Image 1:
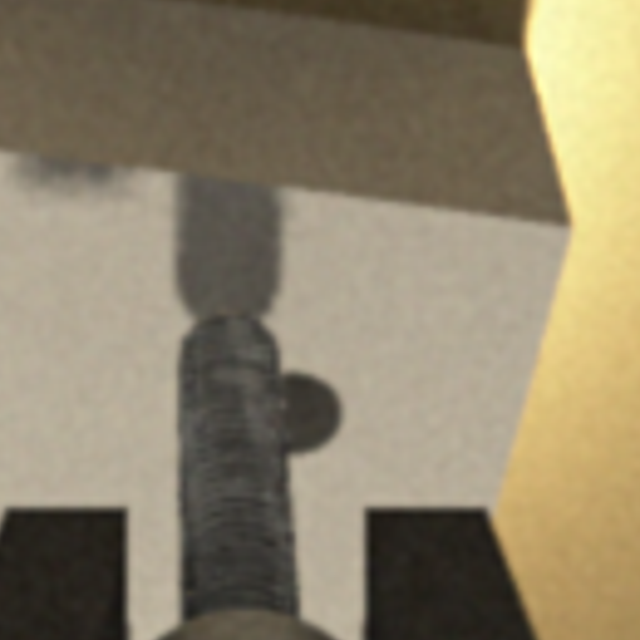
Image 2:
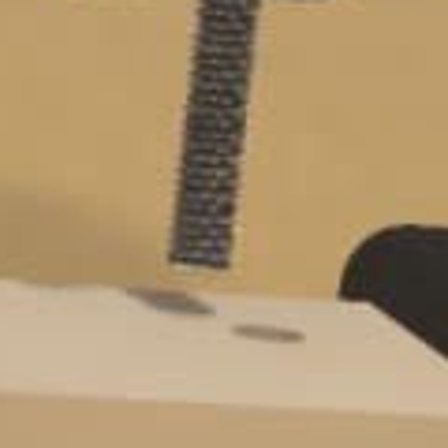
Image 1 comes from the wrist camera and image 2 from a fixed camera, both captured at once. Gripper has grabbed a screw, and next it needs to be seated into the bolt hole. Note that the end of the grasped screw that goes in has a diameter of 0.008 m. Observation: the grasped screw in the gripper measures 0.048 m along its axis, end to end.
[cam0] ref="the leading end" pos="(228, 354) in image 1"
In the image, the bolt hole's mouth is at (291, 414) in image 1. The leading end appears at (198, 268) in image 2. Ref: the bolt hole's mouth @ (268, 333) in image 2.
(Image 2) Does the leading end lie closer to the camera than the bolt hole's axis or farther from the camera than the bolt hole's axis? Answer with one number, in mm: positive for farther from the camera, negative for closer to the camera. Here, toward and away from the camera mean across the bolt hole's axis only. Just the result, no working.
6.3
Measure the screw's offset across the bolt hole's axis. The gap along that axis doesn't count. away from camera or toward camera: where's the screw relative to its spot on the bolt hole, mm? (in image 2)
away from camera, 6.3 mm
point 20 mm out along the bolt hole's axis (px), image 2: (289, 157)
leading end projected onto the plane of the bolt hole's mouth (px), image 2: (193, 313)
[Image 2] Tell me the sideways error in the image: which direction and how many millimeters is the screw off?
Left, 8.7 mm
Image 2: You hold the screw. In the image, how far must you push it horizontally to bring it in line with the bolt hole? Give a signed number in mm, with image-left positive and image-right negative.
-8.7 mm
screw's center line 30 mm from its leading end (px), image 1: (239, 598)
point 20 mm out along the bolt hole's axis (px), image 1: (297, 573)
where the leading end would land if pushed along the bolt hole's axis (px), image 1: (228, 316)
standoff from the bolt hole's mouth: 5.2 mm
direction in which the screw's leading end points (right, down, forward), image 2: [-0.13, 0.95, 0.30]
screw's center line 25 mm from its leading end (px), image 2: (224, 46)
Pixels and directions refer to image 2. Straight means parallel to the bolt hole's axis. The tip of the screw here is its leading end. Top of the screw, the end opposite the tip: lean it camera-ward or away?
Camera-ward
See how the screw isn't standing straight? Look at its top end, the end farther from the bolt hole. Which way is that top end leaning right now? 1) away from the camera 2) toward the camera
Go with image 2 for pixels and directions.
1
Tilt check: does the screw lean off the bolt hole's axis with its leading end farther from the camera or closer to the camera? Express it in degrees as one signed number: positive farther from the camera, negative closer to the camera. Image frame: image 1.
2
